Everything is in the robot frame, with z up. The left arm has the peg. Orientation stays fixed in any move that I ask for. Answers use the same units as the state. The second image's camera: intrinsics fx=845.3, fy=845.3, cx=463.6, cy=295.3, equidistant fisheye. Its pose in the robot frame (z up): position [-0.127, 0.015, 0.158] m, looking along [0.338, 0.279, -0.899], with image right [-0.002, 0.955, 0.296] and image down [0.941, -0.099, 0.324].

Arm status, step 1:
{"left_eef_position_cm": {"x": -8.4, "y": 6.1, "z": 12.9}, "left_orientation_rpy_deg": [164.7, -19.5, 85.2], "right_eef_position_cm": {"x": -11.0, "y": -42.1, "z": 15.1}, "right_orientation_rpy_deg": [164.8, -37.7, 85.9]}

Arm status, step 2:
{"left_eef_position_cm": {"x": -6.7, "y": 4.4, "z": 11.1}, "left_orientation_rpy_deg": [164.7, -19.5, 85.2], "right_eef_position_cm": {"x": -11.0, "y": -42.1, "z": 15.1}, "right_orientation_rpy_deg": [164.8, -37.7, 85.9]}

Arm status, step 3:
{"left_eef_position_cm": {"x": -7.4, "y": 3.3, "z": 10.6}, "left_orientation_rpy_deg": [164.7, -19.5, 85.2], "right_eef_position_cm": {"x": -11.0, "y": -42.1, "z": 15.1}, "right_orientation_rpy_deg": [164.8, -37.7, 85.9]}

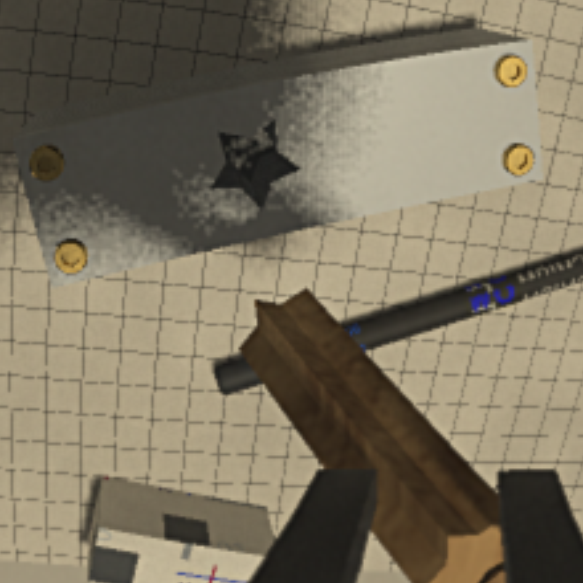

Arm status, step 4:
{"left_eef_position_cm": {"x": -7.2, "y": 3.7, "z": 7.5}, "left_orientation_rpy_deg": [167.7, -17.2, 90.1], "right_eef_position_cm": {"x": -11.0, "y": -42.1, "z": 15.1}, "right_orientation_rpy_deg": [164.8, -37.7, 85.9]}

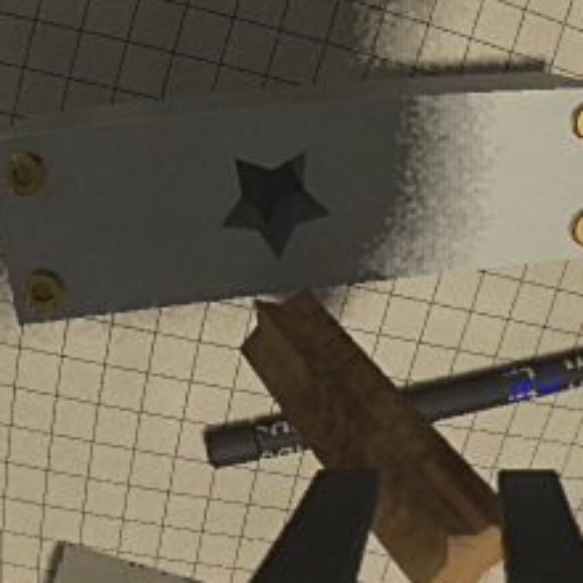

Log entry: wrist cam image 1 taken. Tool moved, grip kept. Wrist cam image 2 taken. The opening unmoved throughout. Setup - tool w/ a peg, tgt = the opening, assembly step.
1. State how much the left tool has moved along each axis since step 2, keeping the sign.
{"x": -0.5, "y": -0.7, "z": -3.6}

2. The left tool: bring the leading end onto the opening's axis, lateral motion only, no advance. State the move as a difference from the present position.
{"x": -1.8, "y": 0.1, "z": 0.0}
